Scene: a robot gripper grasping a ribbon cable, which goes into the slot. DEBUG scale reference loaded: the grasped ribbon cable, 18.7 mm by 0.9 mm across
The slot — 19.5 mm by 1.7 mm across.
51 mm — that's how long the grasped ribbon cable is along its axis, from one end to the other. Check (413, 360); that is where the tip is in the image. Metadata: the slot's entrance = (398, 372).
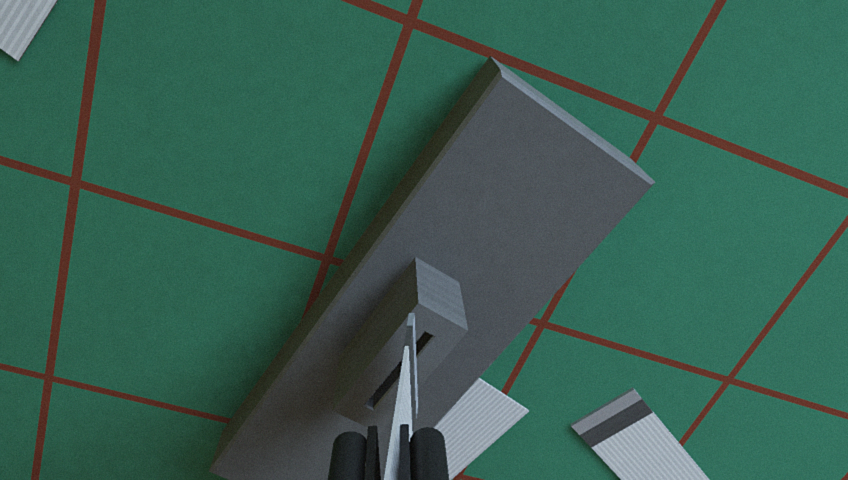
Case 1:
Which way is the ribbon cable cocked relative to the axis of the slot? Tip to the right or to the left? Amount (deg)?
6 deg right

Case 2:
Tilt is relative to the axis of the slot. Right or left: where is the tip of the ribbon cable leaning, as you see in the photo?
right

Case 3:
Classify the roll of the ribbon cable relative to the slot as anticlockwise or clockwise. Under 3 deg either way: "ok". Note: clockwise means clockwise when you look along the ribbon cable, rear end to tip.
Anticlockwise

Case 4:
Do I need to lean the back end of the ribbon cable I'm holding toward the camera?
No.

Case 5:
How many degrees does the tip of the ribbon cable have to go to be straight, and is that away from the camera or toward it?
4°, toward the camera

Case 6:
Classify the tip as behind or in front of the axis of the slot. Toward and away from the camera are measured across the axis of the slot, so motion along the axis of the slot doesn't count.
In front

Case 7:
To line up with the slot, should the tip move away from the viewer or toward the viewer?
Away

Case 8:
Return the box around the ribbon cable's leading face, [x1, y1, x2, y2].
[408, 312, 418, 405]

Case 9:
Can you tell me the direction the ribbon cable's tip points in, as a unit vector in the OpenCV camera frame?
[0.06, -0.39, 0.92]

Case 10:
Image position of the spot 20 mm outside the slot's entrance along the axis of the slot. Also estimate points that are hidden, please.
(399, 457)

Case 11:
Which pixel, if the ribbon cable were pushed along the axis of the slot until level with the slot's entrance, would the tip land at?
(413, 348)

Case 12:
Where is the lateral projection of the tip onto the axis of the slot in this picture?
(398, 385)
